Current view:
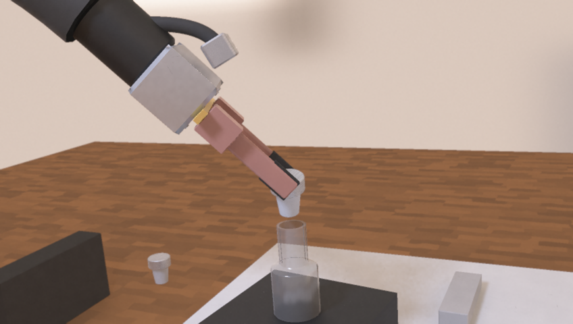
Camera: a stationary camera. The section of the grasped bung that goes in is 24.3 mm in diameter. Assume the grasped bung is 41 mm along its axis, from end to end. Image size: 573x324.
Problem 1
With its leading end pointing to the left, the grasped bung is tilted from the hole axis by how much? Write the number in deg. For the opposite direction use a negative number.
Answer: 0

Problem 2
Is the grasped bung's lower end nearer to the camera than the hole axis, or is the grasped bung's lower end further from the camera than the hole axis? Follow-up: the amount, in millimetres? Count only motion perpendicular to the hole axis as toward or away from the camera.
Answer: Can't tell exactly from this view: somewhere between 7.0 mm nearer and 6.0 mm further. I'd look again from closer, or from another side.

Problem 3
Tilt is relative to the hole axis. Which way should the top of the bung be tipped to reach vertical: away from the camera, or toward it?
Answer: away

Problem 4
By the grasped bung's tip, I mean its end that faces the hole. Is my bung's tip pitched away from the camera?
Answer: Yes.
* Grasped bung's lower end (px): (289, 211)
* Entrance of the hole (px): (291, 224)
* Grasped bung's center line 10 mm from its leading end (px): (288, 203)
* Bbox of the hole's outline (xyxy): [279, 220, 303, 228]
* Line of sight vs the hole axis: 71°
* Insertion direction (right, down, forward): [0.07, 0.97, 0.23]
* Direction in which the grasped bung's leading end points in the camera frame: [0.06, 0.88, 0.47]
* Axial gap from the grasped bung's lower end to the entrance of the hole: 13.8 mm
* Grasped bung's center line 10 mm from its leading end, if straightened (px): (288, 202)
